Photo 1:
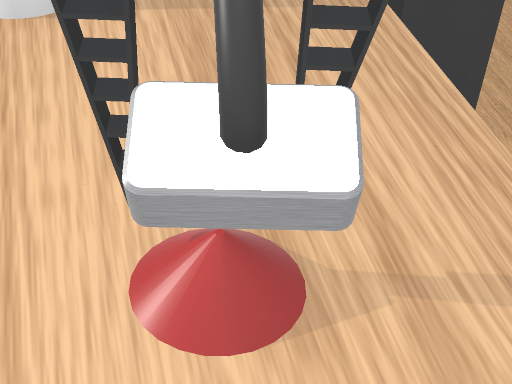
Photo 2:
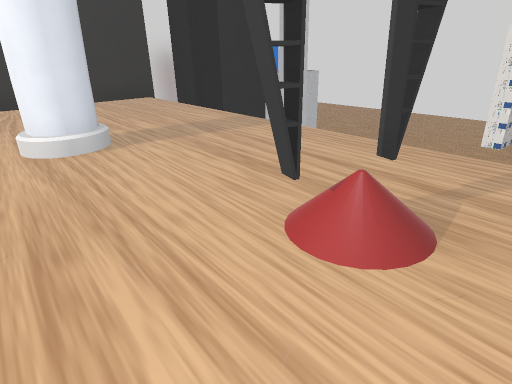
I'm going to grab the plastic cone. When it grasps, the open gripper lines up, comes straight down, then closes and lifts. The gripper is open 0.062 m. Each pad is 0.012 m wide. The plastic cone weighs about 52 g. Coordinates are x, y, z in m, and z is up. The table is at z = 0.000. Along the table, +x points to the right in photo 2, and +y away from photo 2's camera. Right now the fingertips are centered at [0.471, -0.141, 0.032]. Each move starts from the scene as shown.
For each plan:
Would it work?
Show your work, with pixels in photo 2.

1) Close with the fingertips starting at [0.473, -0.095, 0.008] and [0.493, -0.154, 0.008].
Open fingertips: [326, 179] and [384, 216]
Their height above the table: 0.008 m
Way in: a finger hits the plastic cone at [379, 186].
Answer: No

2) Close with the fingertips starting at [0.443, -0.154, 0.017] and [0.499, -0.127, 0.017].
Open fingertips: [292, 202] and [381, 181]
Their height above the table: 0.017 m
Way in: clear.
The fingers overlap it by 0.011 m from their tips.
They meet a corner or a slope.
That's too steep for friction to hold.
Answer: No
